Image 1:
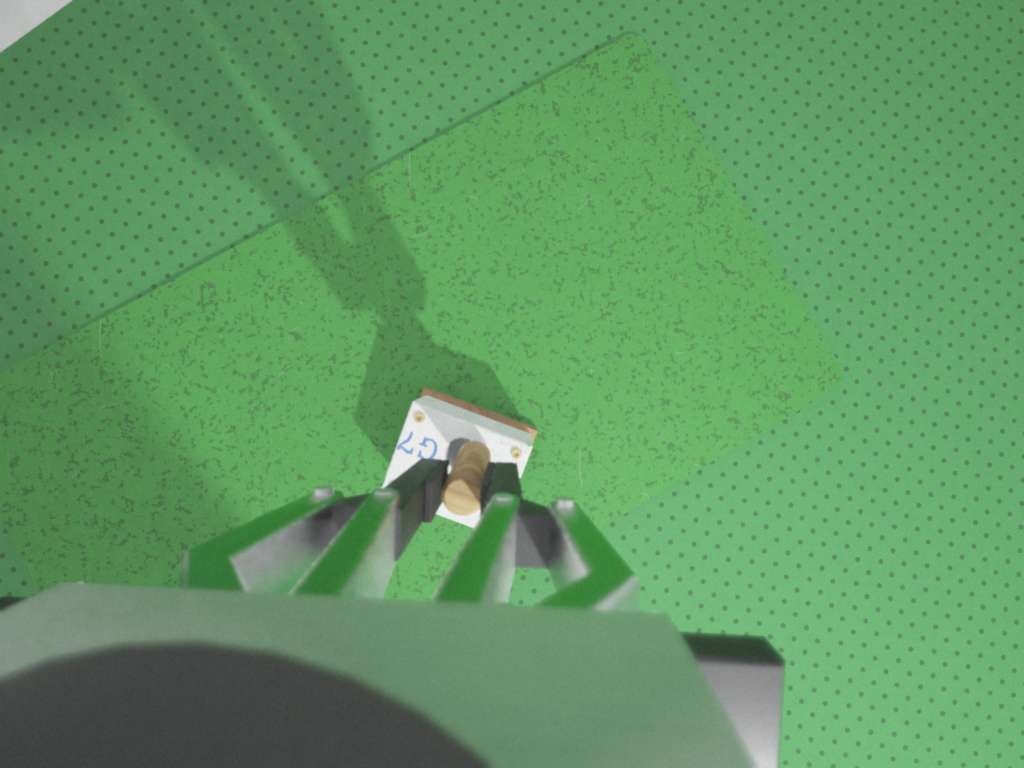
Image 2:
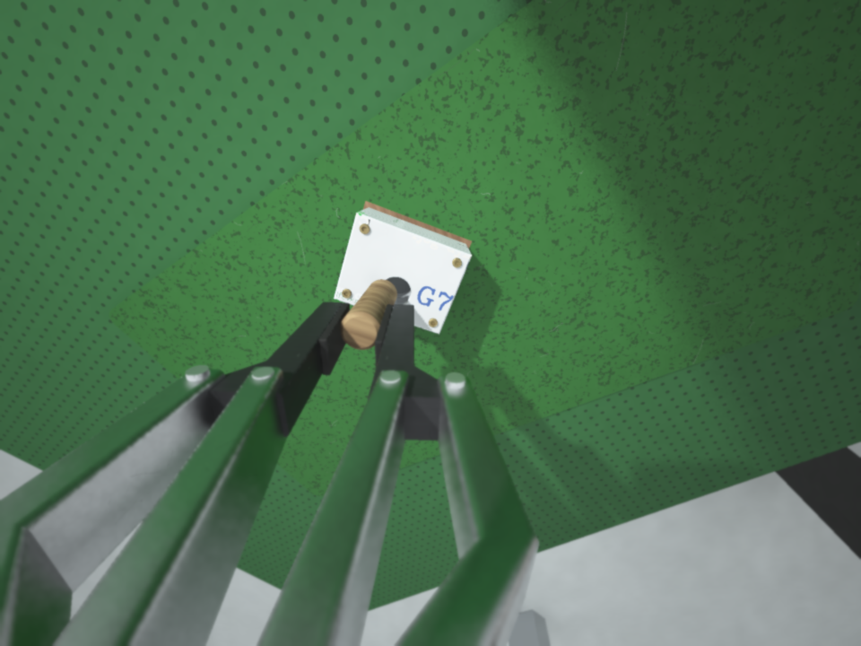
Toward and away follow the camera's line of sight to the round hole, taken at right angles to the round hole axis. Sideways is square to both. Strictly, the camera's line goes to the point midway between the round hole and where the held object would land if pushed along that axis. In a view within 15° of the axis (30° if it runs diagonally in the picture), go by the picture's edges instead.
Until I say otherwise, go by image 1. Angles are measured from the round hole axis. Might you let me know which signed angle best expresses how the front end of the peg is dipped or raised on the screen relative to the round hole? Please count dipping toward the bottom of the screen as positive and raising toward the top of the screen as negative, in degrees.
-3°
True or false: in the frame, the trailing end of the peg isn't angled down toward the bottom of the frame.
False
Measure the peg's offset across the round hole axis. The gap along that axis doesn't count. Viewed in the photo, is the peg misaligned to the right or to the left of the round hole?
Right
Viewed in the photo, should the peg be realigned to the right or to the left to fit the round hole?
Left
